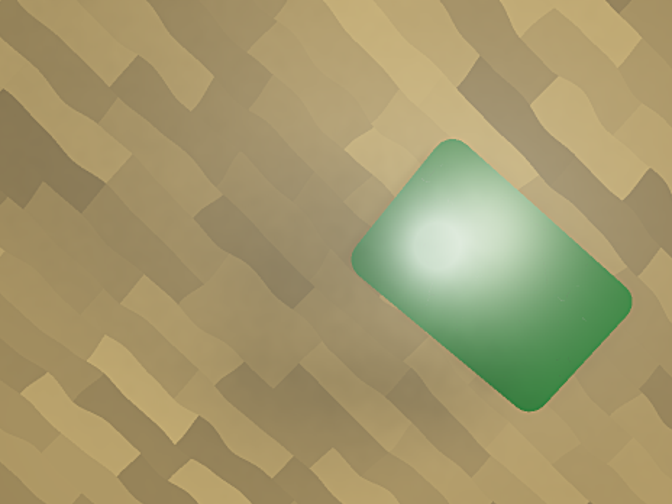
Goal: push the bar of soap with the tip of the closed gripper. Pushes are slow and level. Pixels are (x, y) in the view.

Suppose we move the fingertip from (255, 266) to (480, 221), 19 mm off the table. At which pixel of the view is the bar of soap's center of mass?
(488, 278)

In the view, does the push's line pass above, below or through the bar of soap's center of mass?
Above it

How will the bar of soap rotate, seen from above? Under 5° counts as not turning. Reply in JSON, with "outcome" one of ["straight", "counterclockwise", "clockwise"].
{"outcome": "clockwise"}
